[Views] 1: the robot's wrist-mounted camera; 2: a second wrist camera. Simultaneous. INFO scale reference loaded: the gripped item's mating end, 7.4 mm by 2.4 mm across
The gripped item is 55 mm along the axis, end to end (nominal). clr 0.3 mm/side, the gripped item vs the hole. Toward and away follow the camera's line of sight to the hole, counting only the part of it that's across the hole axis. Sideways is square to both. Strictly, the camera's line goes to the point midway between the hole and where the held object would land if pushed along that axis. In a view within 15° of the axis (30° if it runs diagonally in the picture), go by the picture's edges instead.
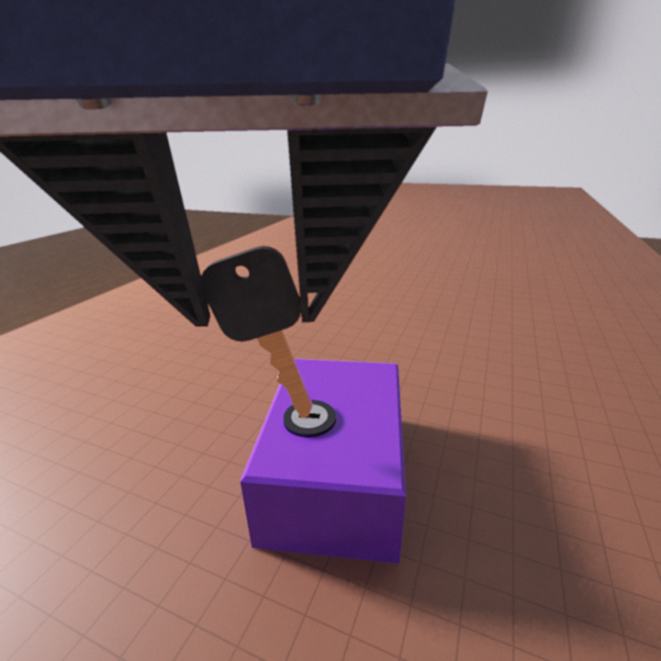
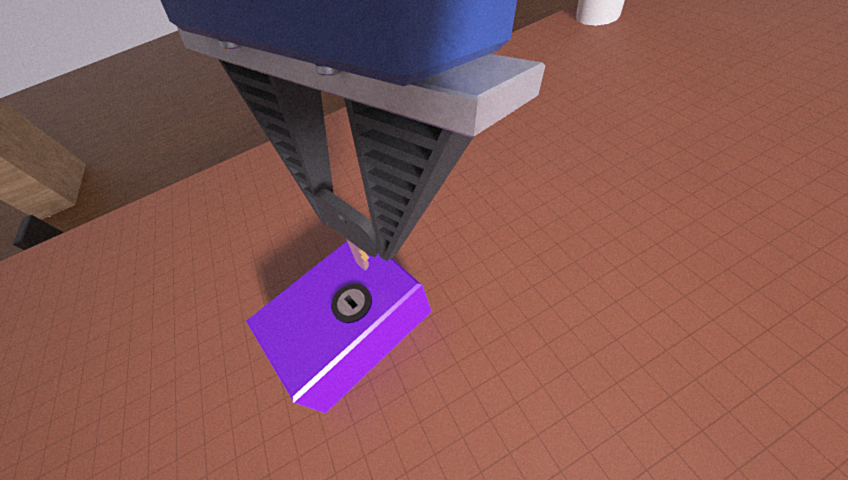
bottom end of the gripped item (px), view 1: [304, 415]
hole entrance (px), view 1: [309, 415]
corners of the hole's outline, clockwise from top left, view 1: [299, 412], [320, 413], [319, 419], [298, 417]
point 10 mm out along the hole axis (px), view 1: [308, 393]
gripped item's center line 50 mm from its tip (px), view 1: [242, 273]
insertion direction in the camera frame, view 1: [0.02, 0.89, 0.45]
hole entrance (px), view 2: [351, 301]
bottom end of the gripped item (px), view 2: [365, 267]
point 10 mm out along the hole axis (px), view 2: [343, 292]
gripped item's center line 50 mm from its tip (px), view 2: [346, 215]
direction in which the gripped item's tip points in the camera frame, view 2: [-0.03, 0.38, 0.92]
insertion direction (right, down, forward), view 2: [0.17, 0.56, 0.81]
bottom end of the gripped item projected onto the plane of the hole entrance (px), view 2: [372, 279]
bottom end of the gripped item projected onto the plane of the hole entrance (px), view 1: [306, 443]
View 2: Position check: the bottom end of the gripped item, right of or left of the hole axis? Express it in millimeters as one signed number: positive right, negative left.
+14.3
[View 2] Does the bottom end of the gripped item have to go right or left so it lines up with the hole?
left
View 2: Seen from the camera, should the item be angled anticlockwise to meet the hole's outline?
No
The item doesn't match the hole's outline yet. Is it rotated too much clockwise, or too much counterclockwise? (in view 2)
It's rotated too much counterclockwise.
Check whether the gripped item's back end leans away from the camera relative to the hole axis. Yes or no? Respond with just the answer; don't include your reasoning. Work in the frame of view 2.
no
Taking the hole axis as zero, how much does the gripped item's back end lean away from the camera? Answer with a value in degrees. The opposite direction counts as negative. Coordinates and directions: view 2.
-17
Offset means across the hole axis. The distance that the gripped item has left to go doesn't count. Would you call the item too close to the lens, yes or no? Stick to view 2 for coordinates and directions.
No
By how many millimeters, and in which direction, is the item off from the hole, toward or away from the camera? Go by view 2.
3.1 mm away from the camera
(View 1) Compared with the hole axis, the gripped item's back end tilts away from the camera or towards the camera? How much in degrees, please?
away, 3 degrees
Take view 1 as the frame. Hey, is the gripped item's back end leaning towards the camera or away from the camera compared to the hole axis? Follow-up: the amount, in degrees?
away, 3 degrees
